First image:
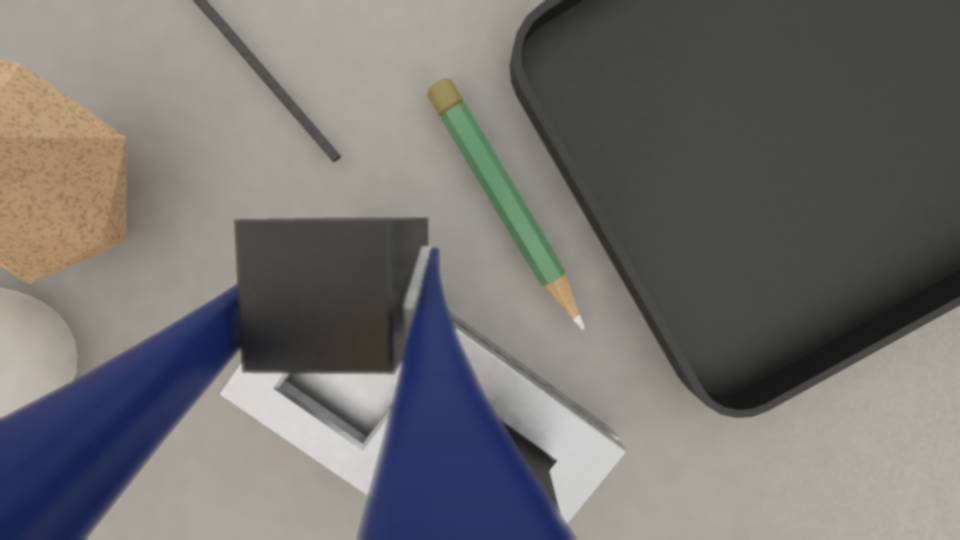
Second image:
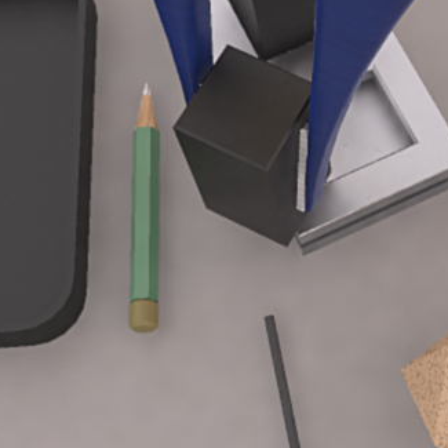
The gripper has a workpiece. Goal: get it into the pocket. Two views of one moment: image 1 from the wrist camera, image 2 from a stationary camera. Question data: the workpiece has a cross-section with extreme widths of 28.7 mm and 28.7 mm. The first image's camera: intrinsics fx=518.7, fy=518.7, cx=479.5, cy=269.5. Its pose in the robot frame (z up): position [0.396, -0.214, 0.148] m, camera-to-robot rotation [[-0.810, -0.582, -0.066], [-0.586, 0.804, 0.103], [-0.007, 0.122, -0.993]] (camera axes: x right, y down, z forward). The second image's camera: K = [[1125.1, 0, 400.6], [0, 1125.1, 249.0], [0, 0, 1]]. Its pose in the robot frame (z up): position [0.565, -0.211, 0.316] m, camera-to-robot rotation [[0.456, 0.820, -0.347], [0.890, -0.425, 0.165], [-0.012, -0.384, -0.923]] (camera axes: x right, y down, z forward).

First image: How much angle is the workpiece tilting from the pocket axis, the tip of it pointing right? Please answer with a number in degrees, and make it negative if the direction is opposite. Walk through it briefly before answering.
Tip at (379, 267)
50 mm back along its center line: (323, 293)
If it were straight, that would be at (328, 297)
The difference has a component of 4.6 px left
At about 5.17 px/mm, that's 4.6 / 5.17 = 0.9 mm
Its back end leans asin(0.9 / 50) = 1° that way, so its tip points right
Final answer: 1
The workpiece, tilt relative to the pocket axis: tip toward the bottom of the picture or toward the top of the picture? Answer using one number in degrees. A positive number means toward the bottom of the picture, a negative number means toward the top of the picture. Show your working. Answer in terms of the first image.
Tip at (379, 267)
50 mm back along its center line: (323, 293)
If it were straight, that would be at (328, 297)
The difference has a component of 4.0 px toward the top of the picture
At about 5.11 px/mm, that's 4.0 / 5.11 = 0.8 mm
Its back end leans asin(0.8 / 50) = 1° that way, so its tip points toward the bottom of the picture
Final answer: 1
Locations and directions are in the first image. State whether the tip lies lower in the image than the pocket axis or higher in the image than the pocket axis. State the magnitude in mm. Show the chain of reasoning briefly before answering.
Tip at (379, 267), pocket at (349, 377)
Gap along the axis ≈ 1.9 mm
Pushed straight in, it lands at (381, 266)
Its miss has a component of 110.9 px toward the top of the picture
Scale that way ≈ 3.31 px/mm
Offset = 110.9 / 3.31 = 33.5 mm
Final answer: 33.5 mm higher
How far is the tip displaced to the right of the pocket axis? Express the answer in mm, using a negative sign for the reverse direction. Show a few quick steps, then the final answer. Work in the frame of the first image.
Tip at (379, 267), pocket at (349, 377)
Gap along the axis ≈ 1.9 mm
Pushed straight in, it lands at (381, 266)
Its miss has a component of 34.9 px right
Scale that way ≈ 3.37 px/mm
Offset = 34.9 / 3.37 = 10.4 mm
Final answer: 10.4
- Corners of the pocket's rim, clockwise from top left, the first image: (335, 306), (420, 367), (361, 446), (277, 387)
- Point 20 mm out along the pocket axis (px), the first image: (329, 402)
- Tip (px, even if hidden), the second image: (269, 191)
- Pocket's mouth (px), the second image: (349, 122)
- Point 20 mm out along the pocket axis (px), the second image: (346, 90)
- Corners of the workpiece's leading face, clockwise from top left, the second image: (253, 138), (328, 173), (286, 245), (209, 208)
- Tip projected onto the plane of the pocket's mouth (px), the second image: (270, 193)
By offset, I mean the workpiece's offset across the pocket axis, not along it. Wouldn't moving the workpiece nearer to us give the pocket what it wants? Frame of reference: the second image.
No
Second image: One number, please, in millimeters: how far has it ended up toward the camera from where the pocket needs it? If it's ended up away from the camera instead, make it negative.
+19.9 mm
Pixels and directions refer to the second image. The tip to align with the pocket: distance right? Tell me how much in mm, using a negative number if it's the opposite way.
28.9
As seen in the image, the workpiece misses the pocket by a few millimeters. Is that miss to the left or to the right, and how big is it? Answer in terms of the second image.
To the left, 28.9 mm
